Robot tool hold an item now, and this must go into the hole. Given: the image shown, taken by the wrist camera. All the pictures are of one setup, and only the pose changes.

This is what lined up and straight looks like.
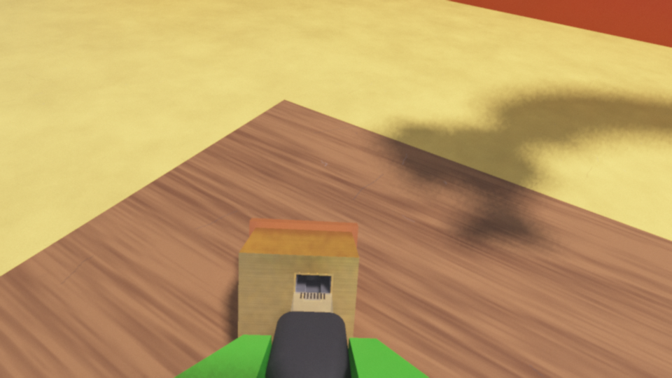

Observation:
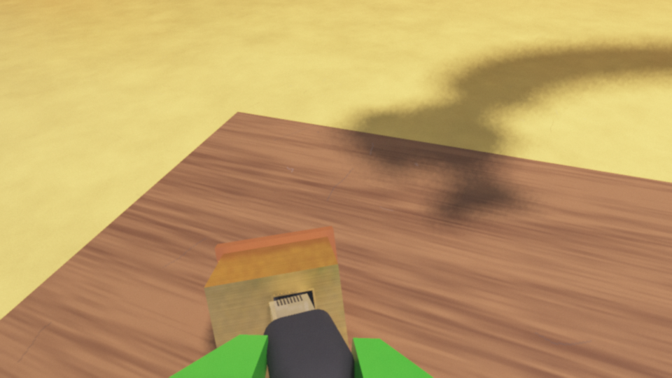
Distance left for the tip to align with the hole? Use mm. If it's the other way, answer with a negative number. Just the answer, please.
-2
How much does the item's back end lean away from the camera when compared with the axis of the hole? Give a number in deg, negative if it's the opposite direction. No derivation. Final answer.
-1.9
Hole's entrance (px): (294, 304)
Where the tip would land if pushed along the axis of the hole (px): (289, 304)

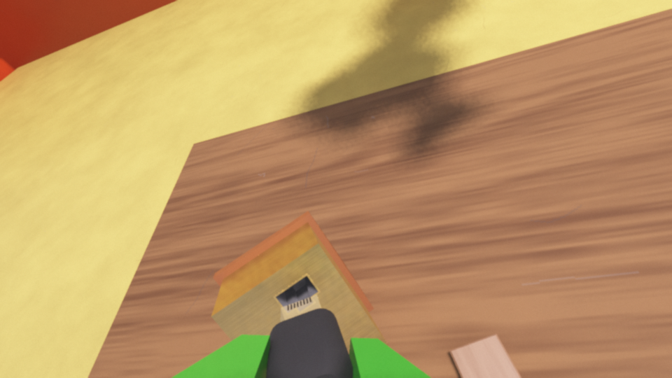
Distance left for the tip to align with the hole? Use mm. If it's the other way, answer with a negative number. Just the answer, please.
0
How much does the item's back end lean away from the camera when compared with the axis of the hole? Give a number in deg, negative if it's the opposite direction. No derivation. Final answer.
-4.9
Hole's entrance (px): (297, 294)
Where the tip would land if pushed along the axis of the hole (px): (299, 298)

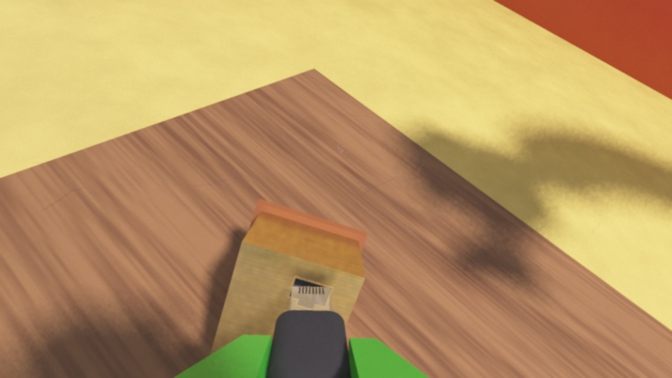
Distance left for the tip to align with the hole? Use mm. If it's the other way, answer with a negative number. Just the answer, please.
0
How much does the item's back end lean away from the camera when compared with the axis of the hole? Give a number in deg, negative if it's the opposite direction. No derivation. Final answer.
-0.5
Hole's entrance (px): (310, 292)
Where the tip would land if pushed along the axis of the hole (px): (312, 286)

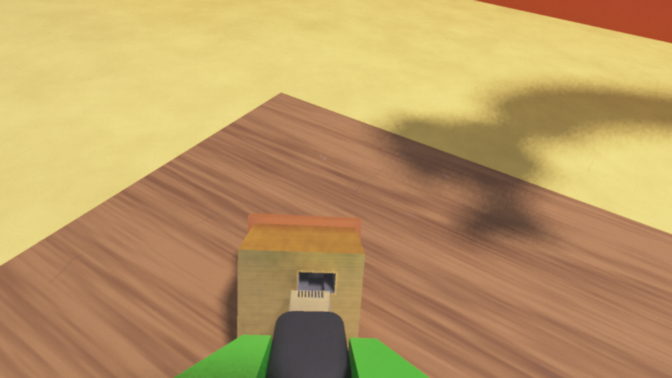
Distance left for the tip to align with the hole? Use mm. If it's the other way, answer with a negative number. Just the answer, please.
-2
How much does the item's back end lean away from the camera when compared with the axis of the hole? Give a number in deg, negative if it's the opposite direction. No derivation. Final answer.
+1.1
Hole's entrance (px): (316, 282)
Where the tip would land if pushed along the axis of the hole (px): (310, 289)
